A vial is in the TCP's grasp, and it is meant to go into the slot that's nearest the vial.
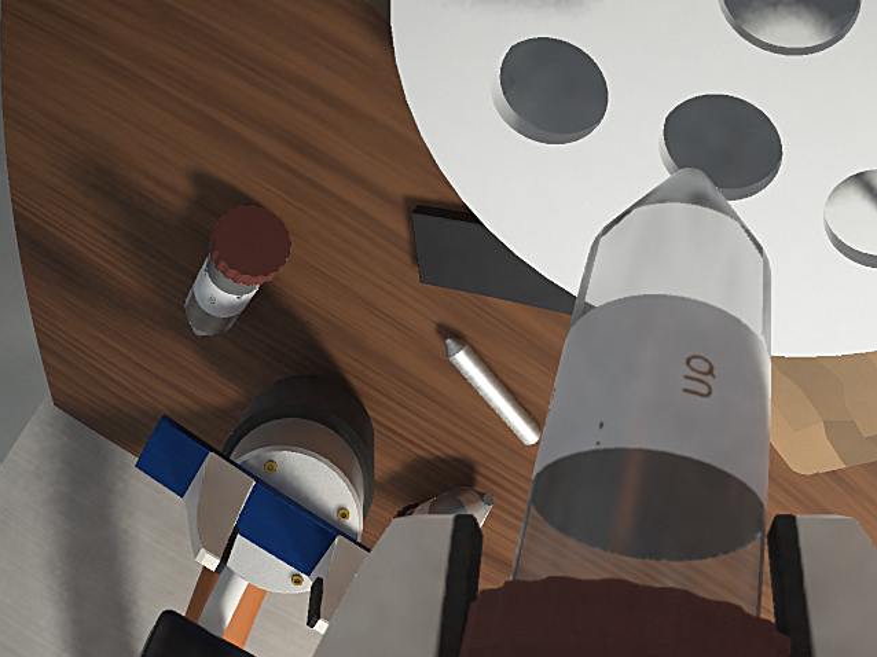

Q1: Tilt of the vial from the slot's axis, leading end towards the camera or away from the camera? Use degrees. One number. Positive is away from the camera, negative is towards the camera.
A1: -3
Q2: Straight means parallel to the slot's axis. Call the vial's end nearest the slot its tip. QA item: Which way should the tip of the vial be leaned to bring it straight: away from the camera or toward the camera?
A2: The tip should be leaned 3° away from the camera.
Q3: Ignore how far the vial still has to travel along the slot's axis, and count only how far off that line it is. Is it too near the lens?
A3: Yes
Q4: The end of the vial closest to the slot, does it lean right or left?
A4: It leans left.
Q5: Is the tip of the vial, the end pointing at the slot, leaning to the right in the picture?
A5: No
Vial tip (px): x=690, y=183
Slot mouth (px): x=719, y=149
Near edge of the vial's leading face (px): x=695, y=168
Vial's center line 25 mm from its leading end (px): x=678, y=280
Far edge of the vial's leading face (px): x=685, y=198
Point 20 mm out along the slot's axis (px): x=706, y=192
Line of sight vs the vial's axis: 35 deg
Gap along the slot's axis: 36.1 mm
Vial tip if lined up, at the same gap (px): x=692, y=235
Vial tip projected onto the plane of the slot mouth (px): x=718, y=105
